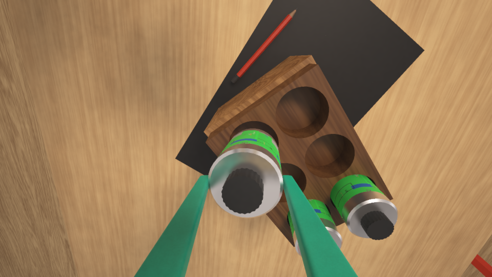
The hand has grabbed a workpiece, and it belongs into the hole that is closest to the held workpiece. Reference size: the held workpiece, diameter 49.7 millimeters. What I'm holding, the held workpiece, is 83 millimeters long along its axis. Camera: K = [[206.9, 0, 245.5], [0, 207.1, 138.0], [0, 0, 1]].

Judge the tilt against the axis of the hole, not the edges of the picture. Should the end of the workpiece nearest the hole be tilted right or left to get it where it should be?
left
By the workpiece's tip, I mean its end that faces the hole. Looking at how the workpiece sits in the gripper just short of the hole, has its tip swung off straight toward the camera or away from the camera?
Its tip has swung 8° away from the camera.
